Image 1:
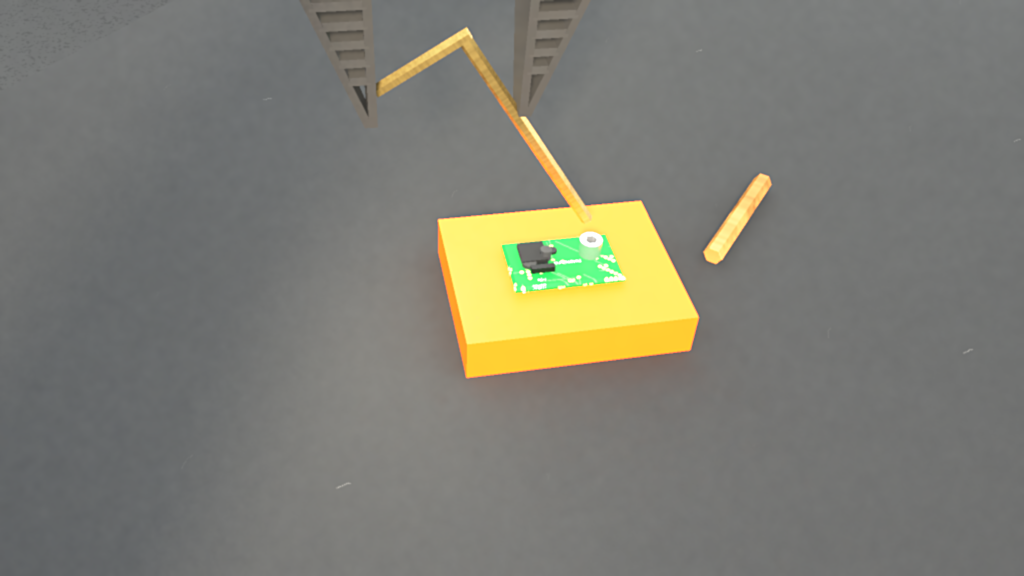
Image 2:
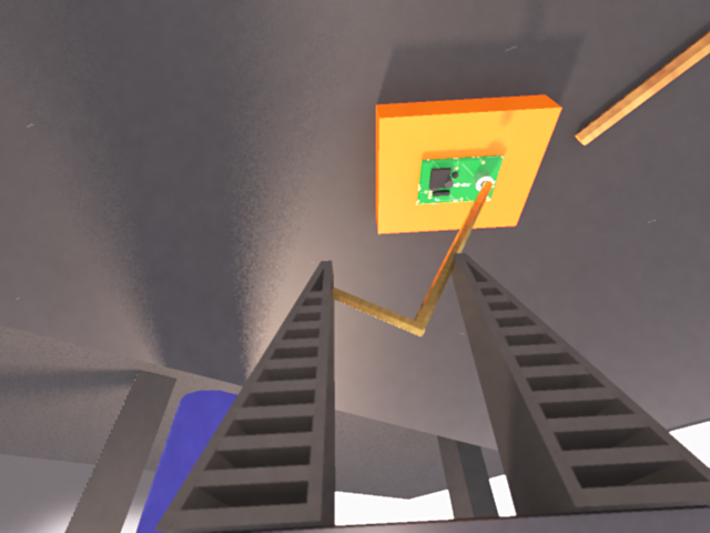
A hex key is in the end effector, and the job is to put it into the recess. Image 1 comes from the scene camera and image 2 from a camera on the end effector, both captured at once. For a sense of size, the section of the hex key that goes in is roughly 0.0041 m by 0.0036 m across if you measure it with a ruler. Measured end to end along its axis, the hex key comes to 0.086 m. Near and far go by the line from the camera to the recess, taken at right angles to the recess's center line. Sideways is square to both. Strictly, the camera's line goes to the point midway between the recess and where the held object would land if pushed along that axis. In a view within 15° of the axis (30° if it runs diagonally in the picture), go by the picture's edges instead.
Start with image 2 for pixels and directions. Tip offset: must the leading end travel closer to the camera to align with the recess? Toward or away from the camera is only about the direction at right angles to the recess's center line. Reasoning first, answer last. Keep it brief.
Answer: Image 2: leading end at [488, 183], recess at [484, 184]
Image 1: leading end at [587, 219], recess at [591, 239]
Let g be the gap along the axis, d the offset away from image 2's camera, and s the offset to the right in image 2
s ≈ 1.4 mm
In image 2 it looks 0.7 mm out along the axis: 0.62 g + 0.78 d - 0.01 s = 0.7
In image 1 it looks 6.4 mm out along the axis: 0.77 g - 0.35 d + 0.53 s = 6.4
Solving: g = 5.7 mm, d = -3.6 mm
=> no
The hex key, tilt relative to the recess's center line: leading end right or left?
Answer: right
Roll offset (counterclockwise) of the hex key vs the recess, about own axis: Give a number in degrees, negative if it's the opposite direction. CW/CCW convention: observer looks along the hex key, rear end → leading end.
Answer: 0
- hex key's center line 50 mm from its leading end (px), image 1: [519, 120]
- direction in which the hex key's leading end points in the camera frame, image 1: [0.47, 0.55, 0.69]
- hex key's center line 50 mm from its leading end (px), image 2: [452, 255]
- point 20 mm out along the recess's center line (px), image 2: [499, 209]
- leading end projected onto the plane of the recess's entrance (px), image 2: [484, 177]
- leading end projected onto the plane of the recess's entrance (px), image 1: [585, 232]
